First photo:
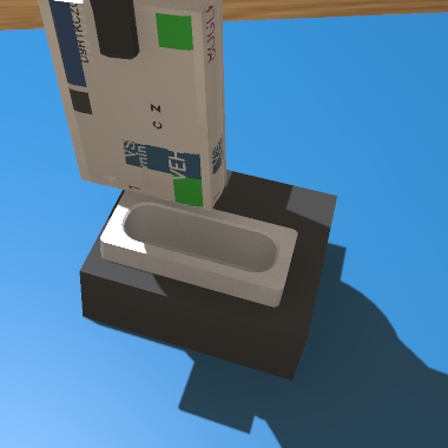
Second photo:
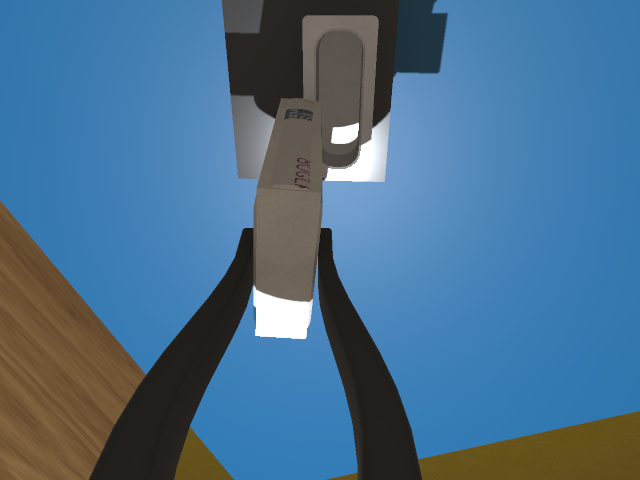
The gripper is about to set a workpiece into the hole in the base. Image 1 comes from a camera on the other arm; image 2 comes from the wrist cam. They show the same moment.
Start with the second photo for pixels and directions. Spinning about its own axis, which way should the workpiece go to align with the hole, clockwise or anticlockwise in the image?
It should go anticlockwise.
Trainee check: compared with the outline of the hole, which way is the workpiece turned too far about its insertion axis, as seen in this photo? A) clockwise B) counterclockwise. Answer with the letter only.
A
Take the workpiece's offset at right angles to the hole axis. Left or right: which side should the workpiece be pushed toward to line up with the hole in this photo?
right
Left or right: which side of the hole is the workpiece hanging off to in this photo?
left
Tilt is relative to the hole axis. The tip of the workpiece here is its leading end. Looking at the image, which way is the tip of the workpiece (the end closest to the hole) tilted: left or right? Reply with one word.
left
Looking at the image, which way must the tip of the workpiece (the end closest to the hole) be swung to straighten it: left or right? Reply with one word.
right
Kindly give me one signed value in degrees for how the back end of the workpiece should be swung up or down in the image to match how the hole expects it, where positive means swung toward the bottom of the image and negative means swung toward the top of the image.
-7°
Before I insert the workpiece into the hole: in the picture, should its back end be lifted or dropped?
Lifted
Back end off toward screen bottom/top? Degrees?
Toward screen bottom, 7°
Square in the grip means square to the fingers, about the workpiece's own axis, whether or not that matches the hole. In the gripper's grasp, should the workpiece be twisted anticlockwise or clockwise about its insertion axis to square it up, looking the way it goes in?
Anticlockwise
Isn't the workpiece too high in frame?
No
